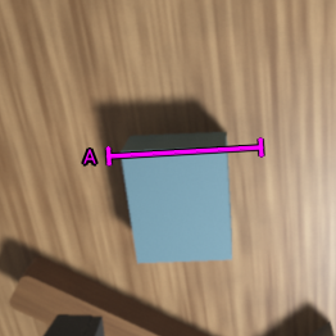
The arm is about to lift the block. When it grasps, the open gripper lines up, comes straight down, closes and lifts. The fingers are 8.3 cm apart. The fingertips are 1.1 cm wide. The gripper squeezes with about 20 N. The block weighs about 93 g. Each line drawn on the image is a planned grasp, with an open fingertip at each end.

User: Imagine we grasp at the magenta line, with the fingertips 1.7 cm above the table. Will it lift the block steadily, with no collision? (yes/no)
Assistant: yes
